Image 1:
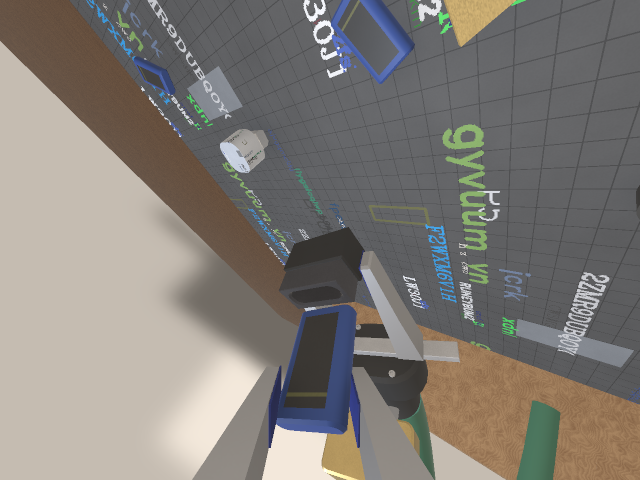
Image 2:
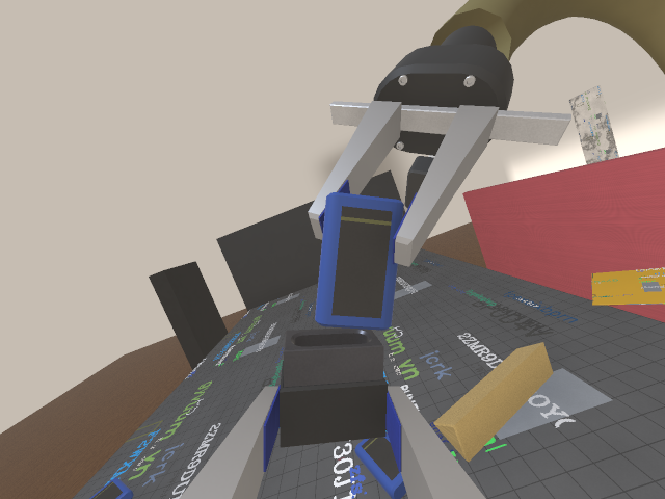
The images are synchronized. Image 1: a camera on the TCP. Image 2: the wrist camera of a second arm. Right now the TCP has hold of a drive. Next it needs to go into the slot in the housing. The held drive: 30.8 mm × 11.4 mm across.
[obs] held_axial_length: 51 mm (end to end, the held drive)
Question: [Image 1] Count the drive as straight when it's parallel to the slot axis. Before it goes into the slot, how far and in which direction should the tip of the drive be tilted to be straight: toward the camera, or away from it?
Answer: 5° toward the camera
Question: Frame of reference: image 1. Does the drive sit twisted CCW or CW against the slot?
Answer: It sits twisted 2° CW.
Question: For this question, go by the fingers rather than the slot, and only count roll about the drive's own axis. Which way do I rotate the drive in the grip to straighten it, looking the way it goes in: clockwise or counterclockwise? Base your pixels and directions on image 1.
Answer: clockwise
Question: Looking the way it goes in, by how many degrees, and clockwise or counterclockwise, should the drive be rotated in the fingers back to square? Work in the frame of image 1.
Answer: It should be rotated 31° clockwise back to square.
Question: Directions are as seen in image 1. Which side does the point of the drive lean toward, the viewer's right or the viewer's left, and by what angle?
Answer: The viewer's left, 2°
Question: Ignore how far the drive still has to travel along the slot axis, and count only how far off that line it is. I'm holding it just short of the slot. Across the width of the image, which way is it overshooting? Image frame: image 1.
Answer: To the right.
